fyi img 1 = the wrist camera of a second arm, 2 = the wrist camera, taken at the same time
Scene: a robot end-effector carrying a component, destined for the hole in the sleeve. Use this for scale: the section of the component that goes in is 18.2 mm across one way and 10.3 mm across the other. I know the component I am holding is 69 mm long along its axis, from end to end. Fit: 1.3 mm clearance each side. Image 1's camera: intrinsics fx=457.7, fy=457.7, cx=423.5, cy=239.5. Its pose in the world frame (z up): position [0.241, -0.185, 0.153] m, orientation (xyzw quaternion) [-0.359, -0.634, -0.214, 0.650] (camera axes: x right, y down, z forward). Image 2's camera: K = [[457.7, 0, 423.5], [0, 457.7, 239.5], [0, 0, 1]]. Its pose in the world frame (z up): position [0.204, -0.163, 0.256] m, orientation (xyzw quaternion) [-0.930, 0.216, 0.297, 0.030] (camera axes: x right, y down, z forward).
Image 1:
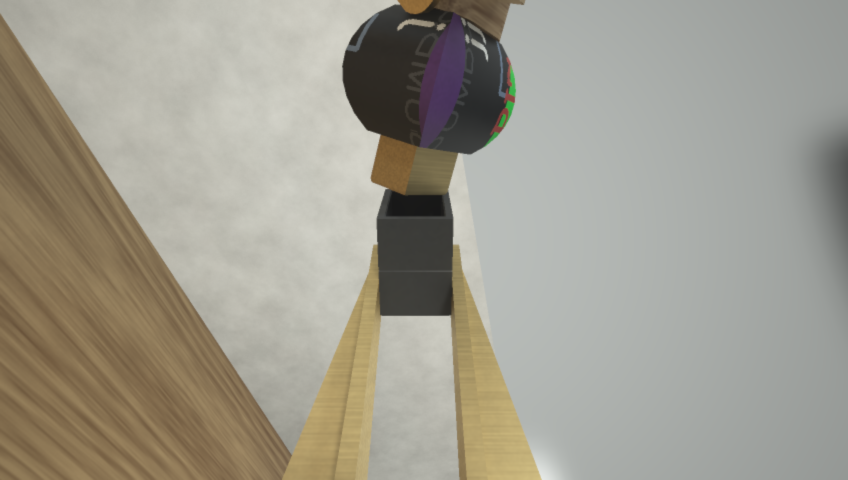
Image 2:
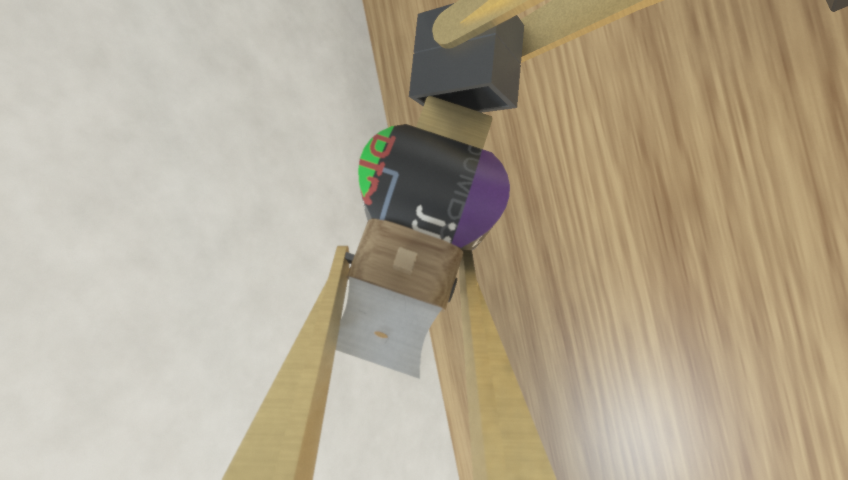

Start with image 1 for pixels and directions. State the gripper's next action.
Tilt the component's back end 15 deg left and 5 deg closer to the camera, pivoting on its tip. Turn it 35 deg counterclockwise, as seen from its back end. Move the component 1 mm right and 2 mm closer to the camera. Then guide it straight in.
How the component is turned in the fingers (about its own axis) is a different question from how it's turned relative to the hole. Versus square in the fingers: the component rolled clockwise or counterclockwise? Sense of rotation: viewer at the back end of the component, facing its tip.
clockwise
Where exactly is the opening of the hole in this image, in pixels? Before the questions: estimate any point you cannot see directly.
[415, 202]
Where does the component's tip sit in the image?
[409, 188]
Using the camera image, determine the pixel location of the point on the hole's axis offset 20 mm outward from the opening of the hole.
[415, 115]
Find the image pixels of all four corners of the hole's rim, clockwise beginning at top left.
[391, 190], [441, 190], [444, 216], [385, 216]
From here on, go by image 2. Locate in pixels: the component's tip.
[458, 115]
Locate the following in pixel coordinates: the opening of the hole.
[462, 102]
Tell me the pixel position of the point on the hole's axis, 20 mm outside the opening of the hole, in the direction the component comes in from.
[455, 175]
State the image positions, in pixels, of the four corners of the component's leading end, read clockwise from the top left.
[429, 95], [491, 116], [484, 133], [427, 114]
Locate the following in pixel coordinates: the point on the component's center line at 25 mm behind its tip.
[429, 196]
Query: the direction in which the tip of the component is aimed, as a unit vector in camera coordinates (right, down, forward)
[0.31, -0.92, 0.25]
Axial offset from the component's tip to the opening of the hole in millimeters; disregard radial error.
3 mm
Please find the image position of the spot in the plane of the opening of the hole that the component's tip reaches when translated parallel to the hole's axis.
[459, 105]
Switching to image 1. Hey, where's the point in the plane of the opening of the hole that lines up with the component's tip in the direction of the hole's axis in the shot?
[410, 200]
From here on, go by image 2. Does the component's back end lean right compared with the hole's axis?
no
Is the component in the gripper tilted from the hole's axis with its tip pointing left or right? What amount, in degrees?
12 deg right
